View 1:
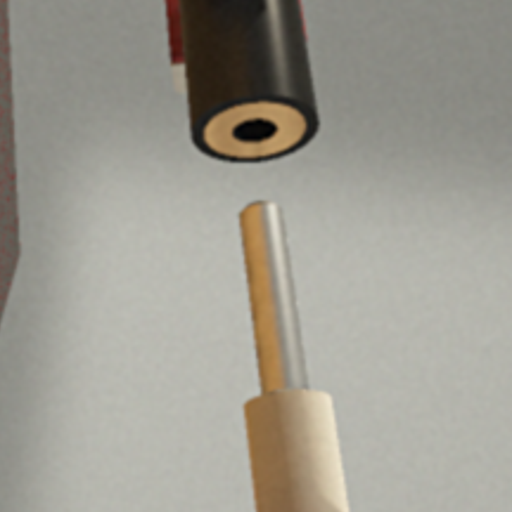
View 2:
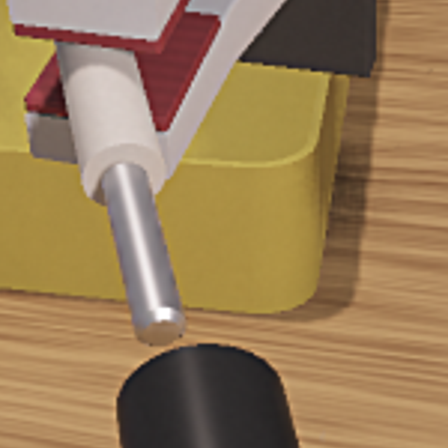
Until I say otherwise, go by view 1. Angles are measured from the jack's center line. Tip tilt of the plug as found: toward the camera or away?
As found, the tip is tilted 3° toward the camera.
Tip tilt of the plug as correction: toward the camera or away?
As correction, the tip should be tilted 3° away from the camera.
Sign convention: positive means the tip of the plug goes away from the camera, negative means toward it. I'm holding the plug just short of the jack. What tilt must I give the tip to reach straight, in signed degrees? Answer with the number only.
3
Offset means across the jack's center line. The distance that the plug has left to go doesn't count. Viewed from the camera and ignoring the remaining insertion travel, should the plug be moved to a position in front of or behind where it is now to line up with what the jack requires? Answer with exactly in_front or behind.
in_front
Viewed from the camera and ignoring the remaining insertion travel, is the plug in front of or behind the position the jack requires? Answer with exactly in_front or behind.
behind
